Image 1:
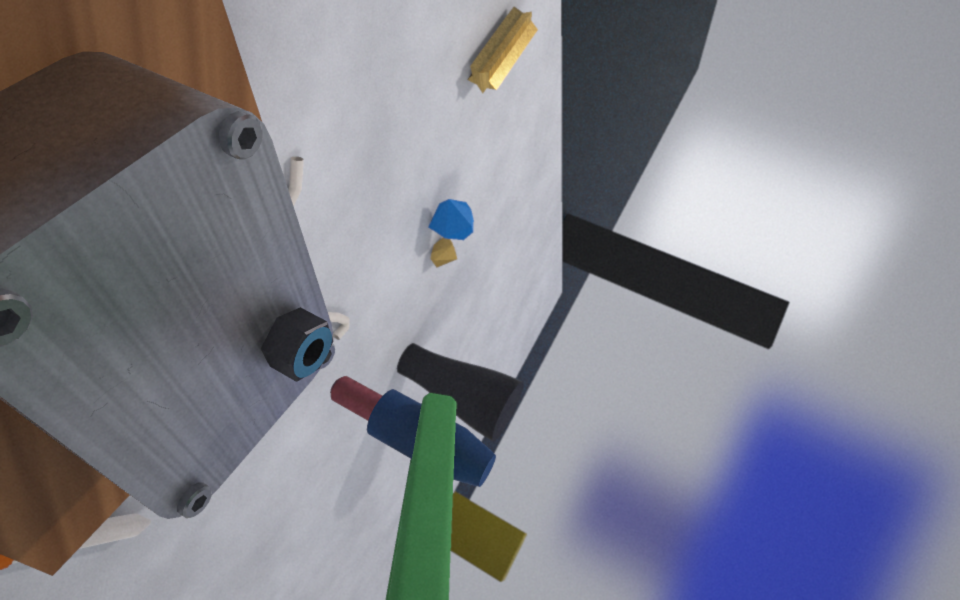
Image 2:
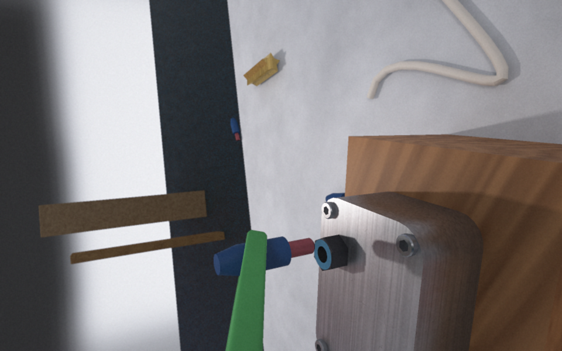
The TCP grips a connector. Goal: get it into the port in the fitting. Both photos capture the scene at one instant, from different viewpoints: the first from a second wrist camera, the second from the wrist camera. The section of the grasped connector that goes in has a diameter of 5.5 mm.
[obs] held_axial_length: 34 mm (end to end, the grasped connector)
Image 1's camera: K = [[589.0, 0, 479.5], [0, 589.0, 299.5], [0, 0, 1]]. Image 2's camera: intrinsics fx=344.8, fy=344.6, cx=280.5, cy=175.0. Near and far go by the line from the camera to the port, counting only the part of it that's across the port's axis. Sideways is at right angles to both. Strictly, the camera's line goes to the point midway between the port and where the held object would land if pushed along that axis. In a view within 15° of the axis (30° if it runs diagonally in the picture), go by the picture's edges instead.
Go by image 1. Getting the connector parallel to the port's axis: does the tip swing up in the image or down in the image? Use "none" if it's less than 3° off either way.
none
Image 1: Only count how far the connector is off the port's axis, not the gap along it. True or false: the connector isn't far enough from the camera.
False
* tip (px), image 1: (336, 386)
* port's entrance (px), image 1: (313, 352)
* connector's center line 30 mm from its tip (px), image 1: (467, 459)
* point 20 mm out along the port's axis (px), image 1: (398, 399)
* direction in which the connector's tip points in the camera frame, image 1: [-0.87, -0.40, 0.30]
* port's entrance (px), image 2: (322, 254)
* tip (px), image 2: (311, 245)
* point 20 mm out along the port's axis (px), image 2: (273, 265)
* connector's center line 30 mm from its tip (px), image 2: (229, 261)
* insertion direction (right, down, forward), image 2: [0.88, -0.07, 0.47]
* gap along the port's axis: 6.0 mm
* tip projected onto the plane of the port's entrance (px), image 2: (326, 242)
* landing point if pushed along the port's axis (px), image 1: (313, 373)
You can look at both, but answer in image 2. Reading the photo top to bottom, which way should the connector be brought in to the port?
Toward the bottom
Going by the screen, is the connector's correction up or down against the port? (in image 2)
The correction is down on the screen.
